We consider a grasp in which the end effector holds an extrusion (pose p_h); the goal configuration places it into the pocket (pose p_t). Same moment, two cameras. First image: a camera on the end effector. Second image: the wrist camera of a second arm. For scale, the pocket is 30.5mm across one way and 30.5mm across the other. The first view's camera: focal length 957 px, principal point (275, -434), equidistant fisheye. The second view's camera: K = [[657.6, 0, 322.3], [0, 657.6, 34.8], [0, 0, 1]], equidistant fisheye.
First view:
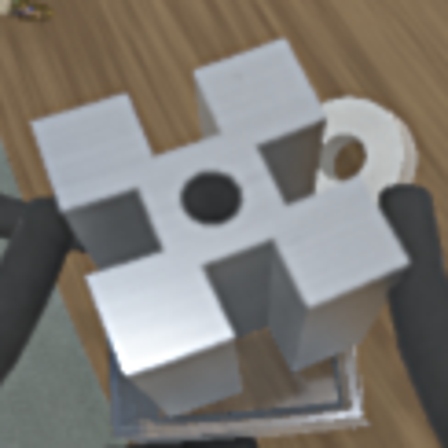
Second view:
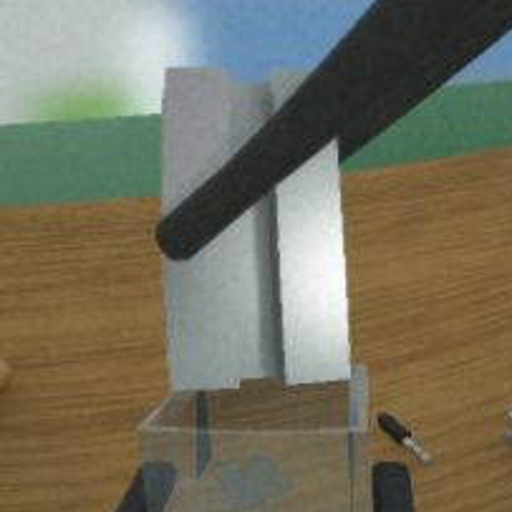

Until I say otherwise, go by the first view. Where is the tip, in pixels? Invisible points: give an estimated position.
(226, 299)
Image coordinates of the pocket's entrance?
(225, 321)
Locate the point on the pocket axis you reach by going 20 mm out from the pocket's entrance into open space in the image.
(202, 298)
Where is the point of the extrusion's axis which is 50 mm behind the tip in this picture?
(213, 210)
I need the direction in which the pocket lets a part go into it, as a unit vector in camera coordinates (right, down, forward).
[0.11, 0.81, 0.57]
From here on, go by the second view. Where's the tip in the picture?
(249, 372)
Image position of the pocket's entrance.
(265, 395)
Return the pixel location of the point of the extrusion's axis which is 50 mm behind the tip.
(239, 113)
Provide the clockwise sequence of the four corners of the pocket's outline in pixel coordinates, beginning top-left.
(203, 372), (349, 369), (346, 422), (162, 421)
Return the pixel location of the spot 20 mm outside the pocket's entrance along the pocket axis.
(257, 293)
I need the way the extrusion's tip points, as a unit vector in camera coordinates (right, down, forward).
[0.05, 0.94, -0.33]
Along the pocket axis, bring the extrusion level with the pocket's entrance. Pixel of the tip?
(251, 393)
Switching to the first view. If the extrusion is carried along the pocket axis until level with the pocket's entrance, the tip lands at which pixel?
(230, 304)
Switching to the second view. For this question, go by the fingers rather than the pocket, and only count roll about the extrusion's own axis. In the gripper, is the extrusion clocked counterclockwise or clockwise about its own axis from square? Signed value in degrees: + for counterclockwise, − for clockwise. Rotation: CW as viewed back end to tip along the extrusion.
23
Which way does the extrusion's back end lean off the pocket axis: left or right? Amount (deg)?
Right, 1 deg
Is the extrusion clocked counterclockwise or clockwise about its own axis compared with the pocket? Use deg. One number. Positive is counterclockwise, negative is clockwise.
18
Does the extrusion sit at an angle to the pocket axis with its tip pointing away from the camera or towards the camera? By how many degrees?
Towards, 7 deg
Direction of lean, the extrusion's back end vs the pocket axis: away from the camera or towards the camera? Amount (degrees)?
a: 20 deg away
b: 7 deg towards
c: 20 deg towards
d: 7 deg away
d
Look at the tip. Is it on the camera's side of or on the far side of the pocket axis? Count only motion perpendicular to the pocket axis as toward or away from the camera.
Far side
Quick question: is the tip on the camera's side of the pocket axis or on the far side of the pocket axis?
Far side
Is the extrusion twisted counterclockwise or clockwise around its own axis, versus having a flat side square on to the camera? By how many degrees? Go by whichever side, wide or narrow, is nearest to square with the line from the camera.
Counterclockwise, 8 deg
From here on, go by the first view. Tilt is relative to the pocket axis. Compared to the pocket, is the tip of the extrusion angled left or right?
Left.
